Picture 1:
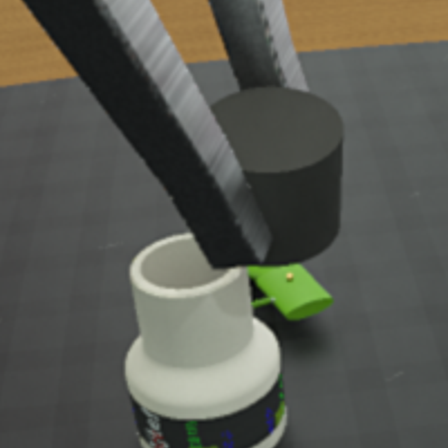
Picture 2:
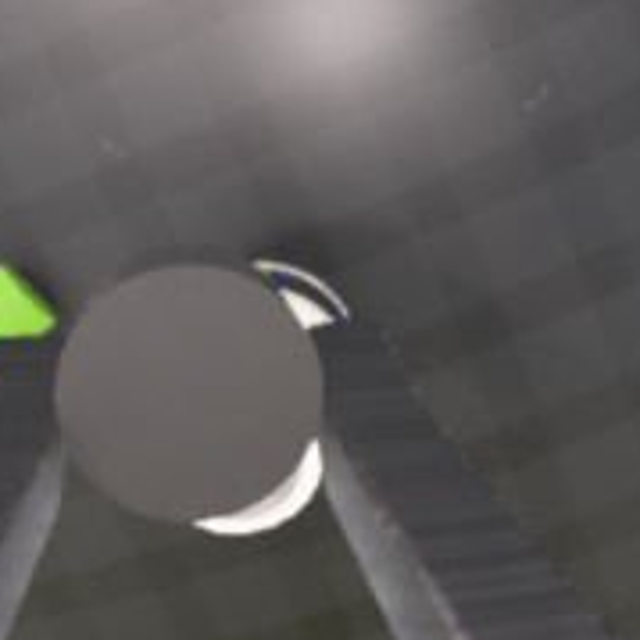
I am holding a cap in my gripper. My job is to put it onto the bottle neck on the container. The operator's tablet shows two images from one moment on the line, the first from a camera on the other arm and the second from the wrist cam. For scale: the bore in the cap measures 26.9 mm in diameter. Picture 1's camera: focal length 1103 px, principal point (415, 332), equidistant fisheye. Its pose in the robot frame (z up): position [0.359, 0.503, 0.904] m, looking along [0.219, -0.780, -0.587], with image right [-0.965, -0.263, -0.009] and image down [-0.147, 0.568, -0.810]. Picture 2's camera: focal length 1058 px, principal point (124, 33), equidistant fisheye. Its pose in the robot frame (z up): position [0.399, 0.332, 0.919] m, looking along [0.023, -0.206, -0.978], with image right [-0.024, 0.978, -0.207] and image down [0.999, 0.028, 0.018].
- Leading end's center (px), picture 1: (272, 221)
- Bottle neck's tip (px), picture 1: (187, 262)
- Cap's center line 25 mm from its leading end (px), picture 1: (270, 127)
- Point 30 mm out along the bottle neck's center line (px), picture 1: (170, 141)
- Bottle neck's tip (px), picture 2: (232, 456)
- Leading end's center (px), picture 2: (187, 352)
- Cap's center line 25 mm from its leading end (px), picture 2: (189, 397)
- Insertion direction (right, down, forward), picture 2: [0.21, -0.02, 0.98]
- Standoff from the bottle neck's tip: 9.7 mm
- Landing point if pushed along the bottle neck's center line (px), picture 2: (197, 331)
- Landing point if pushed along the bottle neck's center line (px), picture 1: (275, 259)
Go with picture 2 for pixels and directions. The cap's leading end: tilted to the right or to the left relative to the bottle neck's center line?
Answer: Left
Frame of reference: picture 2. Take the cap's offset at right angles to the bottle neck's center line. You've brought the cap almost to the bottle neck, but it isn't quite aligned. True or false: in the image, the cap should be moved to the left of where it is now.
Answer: False
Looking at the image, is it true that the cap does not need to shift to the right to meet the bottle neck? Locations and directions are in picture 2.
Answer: No
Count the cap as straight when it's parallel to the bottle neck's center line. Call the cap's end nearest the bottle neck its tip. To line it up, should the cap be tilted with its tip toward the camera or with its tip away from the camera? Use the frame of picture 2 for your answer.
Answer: Tilt it 9° with its tip toward the camera.
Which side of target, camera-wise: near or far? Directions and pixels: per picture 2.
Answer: Near.
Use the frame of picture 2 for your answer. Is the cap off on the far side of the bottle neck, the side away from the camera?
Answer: No
